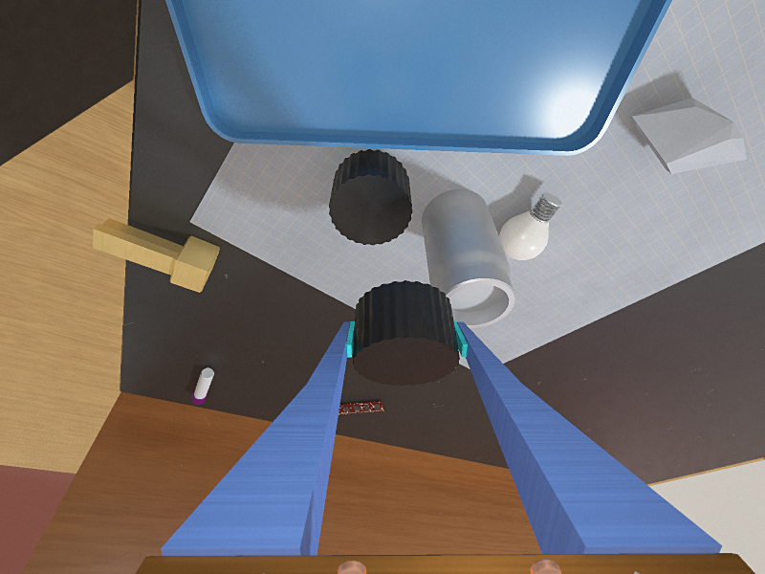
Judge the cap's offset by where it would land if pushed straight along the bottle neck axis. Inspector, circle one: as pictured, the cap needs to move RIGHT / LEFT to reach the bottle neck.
Right
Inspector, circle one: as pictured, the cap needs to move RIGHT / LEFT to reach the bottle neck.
Right
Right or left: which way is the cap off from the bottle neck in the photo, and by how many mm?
Left, 39.0 mm
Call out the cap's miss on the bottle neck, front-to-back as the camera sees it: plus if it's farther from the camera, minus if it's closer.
-14.2 mm
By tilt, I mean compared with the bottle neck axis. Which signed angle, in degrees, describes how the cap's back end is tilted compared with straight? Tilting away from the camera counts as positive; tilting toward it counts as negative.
+4°
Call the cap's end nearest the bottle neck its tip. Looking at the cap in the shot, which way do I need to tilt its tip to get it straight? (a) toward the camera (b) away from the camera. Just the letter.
b
